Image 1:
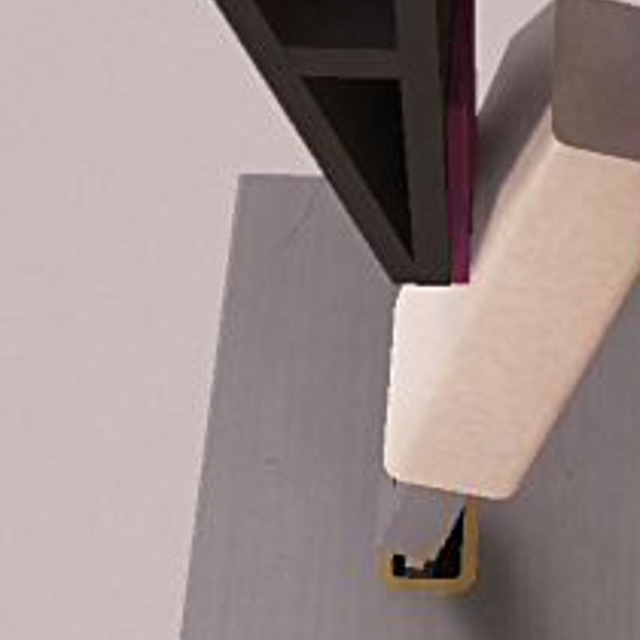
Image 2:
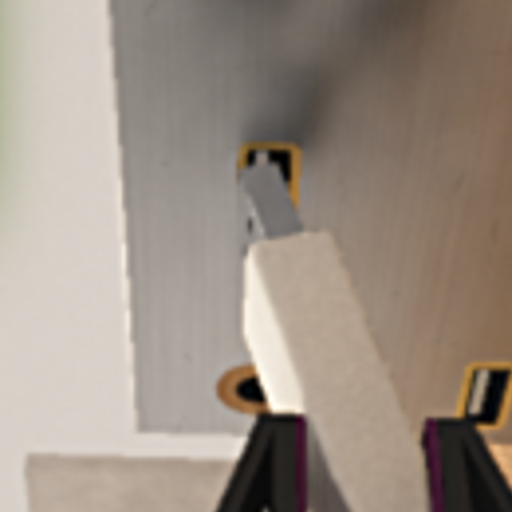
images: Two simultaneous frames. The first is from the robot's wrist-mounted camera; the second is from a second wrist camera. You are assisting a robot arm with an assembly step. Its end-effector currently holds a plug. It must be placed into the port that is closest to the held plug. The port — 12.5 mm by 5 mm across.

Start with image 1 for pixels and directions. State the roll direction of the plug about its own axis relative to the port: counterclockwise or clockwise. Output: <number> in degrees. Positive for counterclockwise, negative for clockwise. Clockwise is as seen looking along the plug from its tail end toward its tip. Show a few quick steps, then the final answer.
Across its tip, its midline runs from [379, 480] to [439, 491]
Matched to the port, that would run from [379, 480] to [439, 491]
So it's rolled about 0°
Answer: 0
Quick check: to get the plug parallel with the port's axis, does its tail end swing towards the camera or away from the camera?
Away
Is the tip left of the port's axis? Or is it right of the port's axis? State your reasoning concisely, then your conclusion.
Tip at [409, 486], port at [430, 506]
Gap along the axis ≈ 2.2 mm
Pushed straight in, it lands at [410, 502]
Its miss has a component of 19.0 px left
Scale that way ≈ 13.67 px/mm
Offset = 19.0 / 13.67 = 1.4 mm
Answer: Left
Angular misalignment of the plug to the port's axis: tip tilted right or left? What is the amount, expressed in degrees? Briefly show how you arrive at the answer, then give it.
Tip at [409, 486]
30 mm back along its center line: [528, 245]
If it were straight, that would be at [391, 214]
The difference has a component of 134.6 px right
At about 16.01 px/mm, that's 134.6 / 16.01 = 8.4 mm
Its tail end leans asin(8.4 / 30) = 16° that way, so its tip points left
Answer: 16° left
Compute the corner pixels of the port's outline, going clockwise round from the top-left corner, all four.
[400, 436], [467, 438], [460, 579], [390, 578]
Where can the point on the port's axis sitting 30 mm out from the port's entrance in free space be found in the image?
[415, 241]
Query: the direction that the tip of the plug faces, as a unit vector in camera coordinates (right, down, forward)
[-0.29, 0.51, 0.81]
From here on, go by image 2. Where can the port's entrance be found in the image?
[267, 190]
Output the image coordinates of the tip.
[255, 201]
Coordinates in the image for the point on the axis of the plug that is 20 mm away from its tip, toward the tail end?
[307, 337]
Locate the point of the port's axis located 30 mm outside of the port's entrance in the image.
[265, 399]
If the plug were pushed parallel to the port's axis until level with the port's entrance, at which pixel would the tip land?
[255, 188]
